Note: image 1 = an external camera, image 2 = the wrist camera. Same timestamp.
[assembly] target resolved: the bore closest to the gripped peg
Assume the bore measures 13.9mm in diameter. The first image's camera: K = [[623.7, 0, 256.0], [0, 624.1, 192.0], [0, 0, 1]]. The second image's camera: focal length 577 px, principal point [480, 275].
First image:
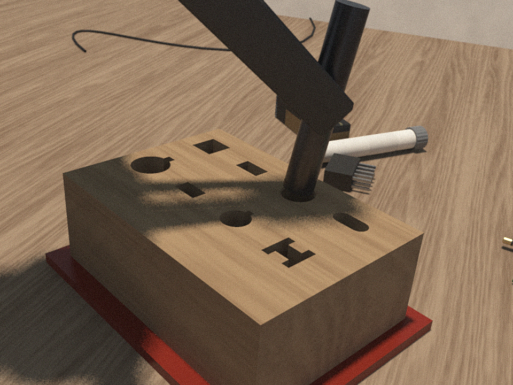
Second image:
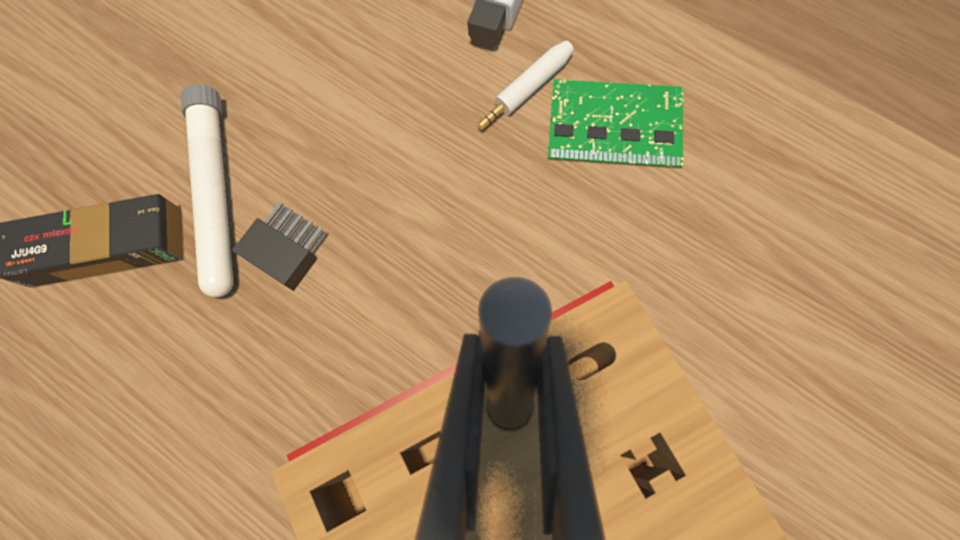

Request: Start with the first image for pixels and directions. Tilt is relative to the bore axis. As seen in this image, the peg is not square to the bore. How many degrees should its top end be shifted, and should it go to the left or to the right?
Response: 9.5 degrees, to the left

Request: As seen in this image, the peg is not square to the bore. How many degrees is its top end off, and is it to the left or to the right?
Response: 9.5 degrees, to the right

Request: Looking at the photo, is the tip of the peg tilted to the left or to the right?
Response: To the left.

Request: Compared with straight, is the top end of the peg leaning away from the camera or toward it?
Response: Away

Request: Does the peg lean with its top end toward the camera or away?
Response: away
